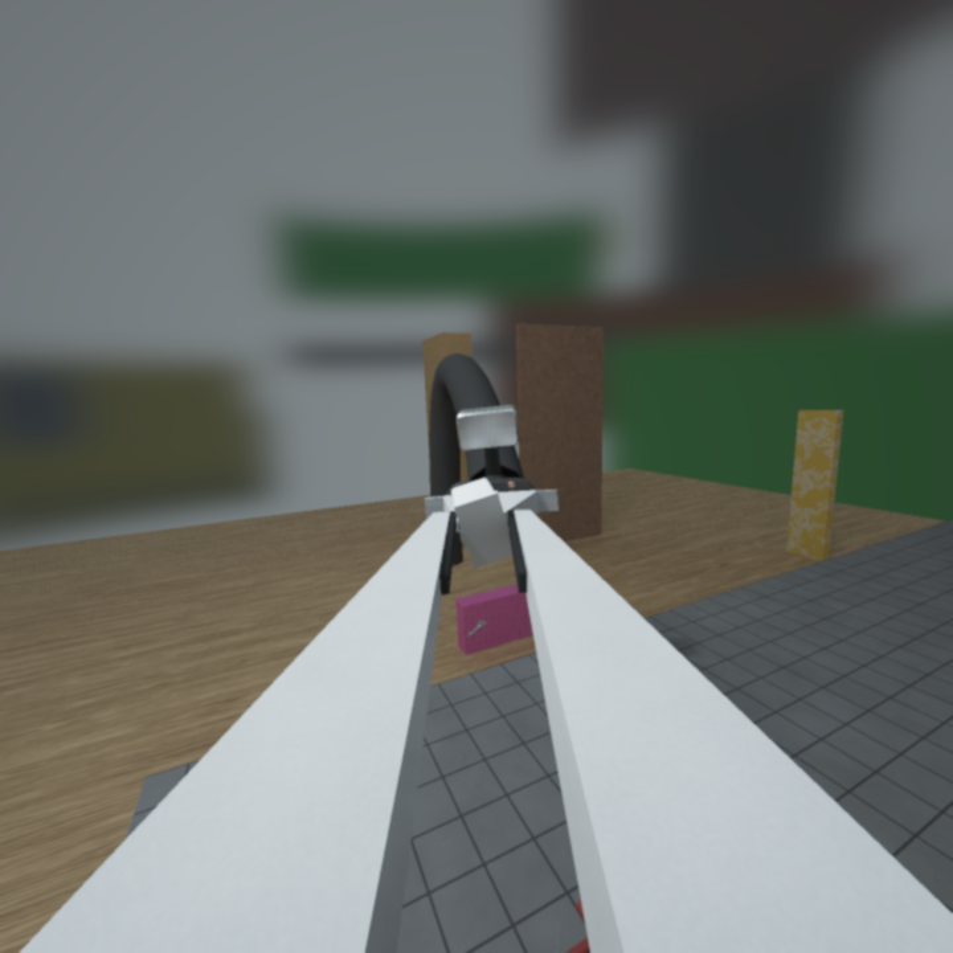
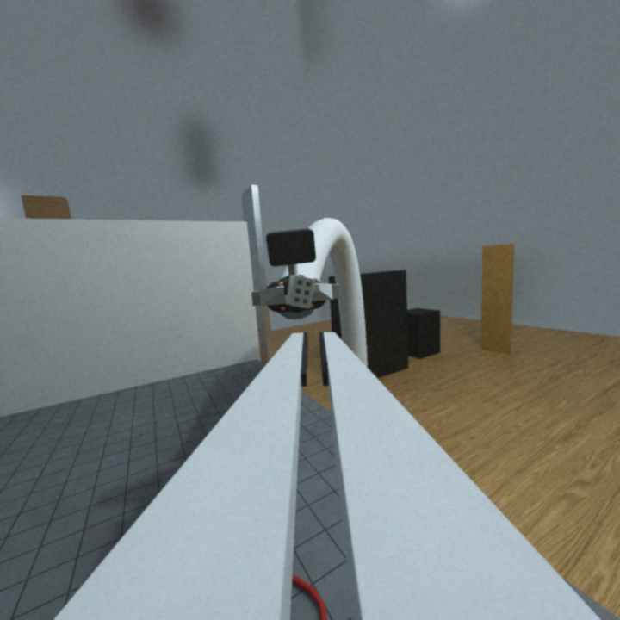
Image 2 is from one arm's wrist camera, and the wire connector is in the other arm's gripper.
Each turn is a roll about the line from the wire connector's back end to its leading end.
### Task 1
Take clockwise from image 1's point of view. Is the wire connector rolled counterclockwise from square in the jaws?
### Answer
Yes
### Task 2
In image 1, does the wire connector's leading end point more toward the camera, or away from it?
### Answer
Away
